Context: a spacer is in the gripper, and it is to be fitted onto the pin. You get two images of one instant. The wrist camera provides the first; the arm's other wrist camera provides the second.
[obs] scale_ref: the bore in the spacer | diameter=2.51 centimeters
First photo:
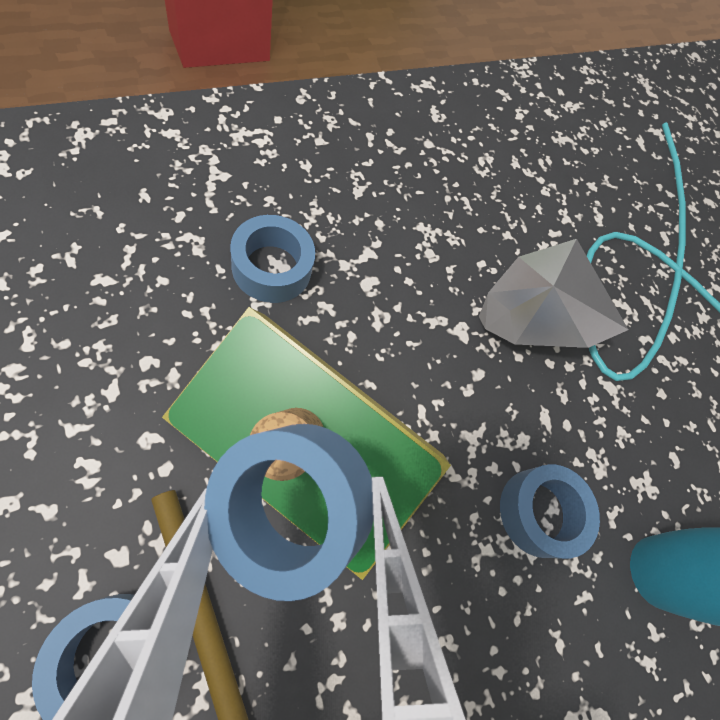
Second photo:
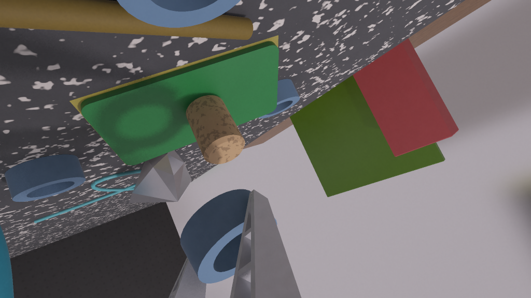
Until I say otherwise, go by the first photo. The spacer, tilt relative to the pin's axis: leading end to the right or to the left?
right

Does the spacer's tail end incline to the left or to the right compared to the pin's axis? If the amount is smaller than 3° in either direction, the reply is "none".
left

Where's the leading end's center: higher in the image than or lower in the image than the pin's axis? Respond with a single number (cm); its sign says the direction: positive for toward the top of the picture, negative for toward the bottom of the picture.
-0.86

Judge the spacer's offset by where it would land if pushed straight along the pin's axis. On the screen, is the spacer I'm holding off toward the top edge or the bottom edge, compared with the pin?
bottom

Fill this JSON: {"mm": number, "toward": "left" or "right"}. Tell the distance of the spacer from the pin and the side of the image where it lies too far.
{"mm": 12.9, "toward": "right"}

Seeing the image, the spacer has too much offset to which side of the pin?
The right
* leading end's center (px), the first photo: [305, 497]
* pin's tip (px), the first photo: [280, 447]
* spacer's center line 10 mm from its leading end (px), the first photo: [288, 507]
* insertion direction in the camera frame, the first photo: [0.03, 0.05, 1.00]
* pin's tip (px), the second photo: [226, 152]
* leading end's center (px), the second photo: [220, 221]
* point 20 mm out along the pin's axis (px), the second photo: [241, 184]
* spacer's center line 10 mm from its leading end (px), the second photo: [232, 238]
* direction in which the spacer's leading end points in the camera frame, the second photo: [-0.59, -0.56, 0.58]
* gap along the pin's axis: 3.20 cm
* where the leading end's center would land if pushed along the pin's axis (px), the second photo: [198, 165]
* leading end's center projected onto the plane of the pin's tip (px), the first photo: [319, 473]

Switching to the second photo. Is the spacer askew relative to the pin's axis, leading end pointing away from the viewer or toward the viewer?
away
